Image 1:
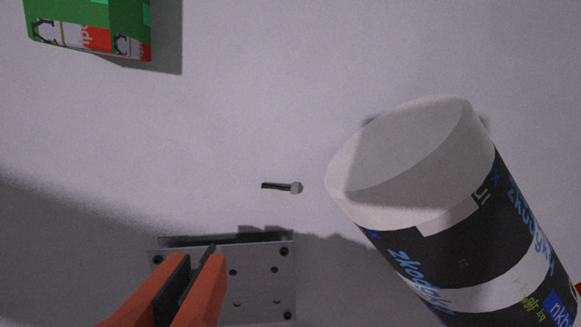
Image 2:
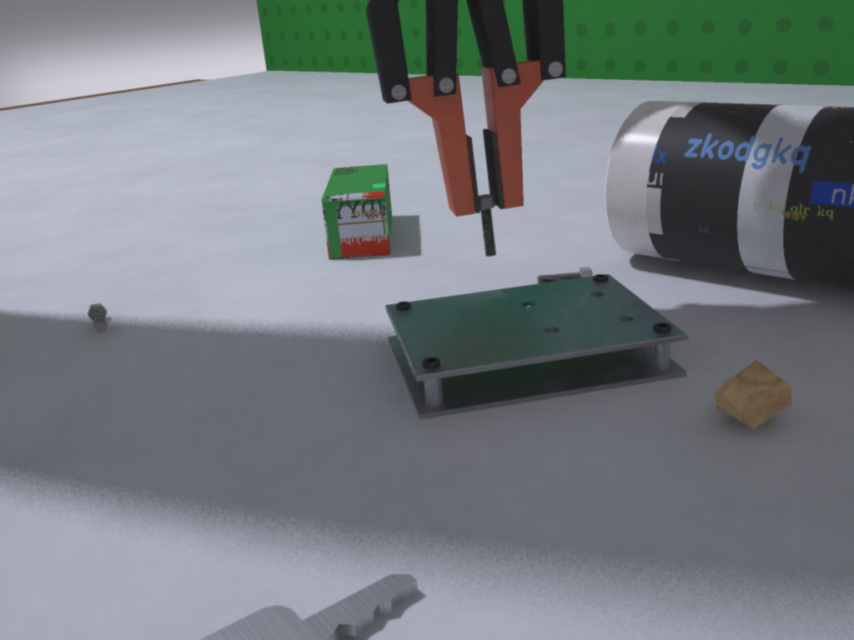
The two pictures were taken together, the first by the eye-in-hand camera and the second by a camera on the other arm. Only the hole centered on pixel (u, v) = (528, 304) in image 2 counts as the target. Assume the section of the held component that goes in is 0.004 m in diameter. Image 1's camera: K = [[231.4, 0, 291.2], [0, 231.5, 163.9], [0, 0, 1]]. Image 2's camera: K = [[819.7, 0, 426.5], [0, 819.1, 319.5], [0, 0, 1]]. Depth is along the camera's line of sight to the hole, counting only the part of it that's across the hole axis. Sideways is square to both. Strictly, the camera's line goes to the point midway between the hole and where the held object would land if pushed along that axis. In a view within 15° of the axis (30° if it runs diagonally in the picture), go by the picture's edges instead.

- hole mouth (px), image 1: [232, 272]
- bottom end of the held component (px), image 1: [212, 246]
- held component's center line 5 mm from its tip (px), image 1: [209, 252]
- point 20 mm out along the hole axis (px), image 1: [225, 302]
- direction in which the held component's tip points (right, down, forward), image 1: [0.00, -0.22, 0.98]
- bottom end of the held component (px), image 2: [490, 255]
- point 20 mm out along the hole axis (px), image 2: [526, 245]
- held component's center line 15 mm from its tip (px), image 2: [486, 213]
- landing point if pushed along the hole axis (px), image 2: [492, 282]
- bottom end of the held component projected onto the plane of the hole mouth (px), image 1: [217, 235]
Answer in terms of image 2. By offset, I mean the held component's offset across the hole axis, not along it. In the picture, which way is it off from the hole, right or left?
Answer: left
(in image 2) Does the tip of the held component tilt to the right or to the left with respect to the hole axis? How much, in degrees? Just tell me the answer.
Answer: 4° right
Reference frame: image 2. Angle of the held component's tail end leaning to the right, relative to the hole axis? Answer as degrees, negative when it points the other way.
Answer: -4
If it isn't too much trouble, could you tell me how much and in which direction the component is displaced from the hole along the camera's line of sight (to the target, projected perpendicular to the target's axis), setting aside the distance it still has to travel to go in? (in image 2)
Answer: 22.6 mm away from the camera
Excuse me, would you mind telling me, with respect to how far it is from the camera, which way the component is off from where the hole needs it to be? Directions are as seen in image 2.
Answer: Too far from the camera
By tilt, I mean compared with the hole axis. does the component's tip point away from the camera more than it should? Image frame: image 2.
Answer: no
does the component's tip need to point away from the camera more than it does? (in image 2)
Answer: yes
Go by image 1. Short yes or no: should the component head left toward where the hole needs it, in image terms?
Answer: No
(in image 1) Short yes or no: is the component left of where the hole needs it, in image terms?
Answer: Yes
